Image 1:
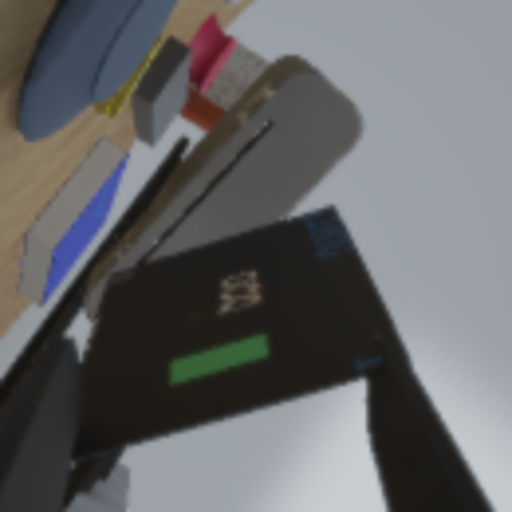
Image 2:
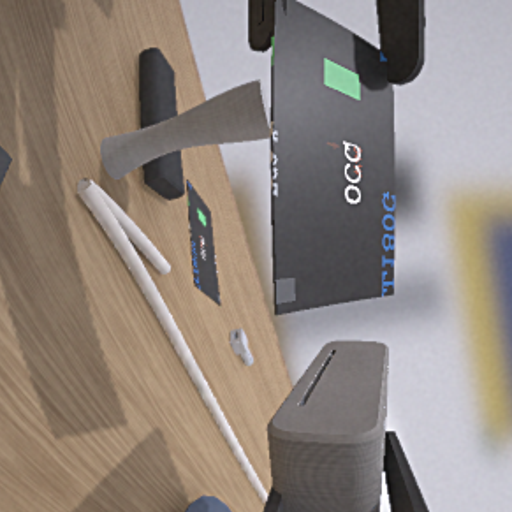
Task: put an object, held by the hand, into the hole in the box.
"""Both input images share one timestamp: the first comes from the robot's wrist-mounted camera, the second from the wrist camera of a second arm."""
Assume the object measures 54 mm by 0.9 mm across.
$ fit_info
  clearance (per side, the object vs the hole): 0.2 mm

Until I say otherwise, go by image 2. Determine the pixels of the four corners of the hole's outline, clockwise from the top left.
[331, 350], [335, 350], [304, 404], [298, 403]

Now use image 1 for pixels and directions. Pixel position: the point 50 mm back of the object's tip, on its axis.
[223, 322]

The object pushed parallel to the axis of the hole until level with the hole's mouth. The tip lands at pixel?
[220, 217]

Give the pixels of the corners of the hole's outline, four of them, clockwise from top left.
[267, 122], [271, 126], [129, 278], [125, 274]

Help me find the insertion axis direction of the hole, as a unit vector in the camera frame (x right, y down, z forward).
[0.02, -0.36, 0.93]

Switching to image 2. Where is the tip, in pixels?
[344, 302]

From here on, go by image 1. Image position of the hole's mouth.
[196, 202]

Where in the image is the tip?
[221, 240]

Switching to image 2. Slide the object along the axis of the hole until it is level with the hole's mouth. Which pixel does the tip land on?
[344, 371]

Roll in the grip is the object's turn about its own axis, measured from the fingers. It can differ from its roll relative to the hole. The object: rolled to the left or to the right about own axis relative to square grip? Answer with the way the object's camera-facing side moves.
right

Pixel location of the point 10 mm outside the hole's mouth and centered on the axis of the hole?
[320, 338]

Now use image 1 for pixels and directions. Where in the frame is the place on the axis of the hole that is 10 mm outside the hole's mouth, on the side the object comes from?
[196, 212]

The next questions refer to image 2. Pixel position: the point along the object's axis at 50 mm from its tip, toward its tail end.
[343, 130]

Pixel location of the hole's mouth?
[320, 371]

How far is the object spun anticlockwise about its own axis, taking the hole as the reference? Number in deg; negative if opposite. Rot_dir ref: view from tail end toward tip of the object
-30
